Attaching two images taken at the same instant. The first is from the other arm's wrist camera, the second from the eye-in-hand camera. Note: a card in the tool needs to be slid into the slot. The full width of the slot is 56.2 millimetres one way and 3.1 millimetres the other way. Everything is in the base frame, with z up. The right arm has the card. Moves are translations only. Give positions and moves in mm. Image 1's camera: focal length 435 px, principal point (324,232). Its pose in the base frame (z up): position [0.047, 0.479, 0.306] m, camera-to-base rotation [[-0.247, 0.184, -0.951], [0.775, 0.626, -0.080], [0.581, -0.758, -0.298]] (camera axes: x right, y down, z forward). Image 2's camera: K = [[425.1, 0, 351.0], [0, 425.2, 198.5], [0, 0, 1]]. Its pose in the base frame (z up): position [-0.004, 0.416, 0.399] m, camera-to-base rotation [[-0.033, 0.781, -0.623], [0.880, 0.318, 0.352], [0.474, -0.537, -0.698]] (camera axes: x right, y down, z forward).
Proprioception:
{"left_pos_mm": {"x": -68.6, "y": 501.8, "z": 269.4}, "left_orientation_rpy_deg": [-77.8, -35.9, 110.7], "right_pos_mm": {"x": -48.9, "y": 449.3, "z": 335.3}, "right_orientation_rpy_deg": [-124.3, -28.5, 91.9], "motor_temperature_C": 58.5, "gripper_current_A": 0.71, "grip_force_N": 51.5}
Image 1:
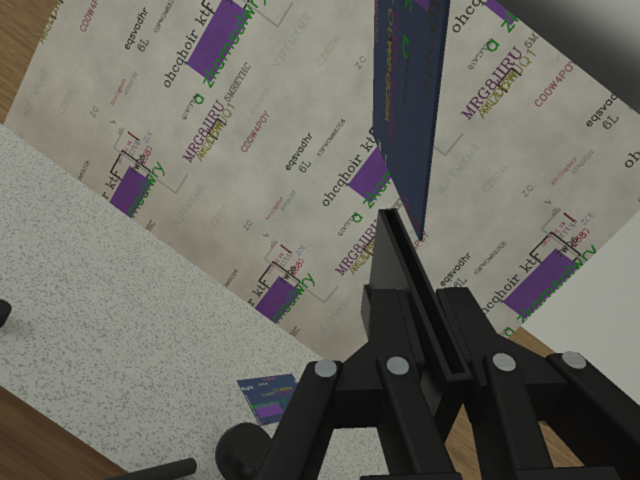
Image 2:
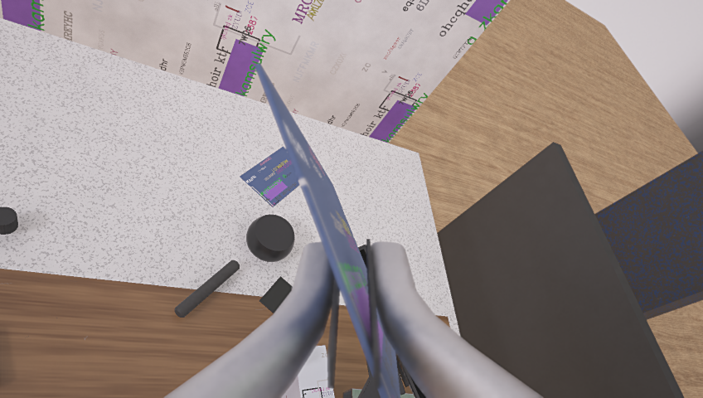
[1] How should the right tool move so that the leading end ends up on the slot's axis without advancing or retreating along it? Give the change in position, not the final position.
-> {"x": 19.2, "y": 15.3, "z": -3.7}
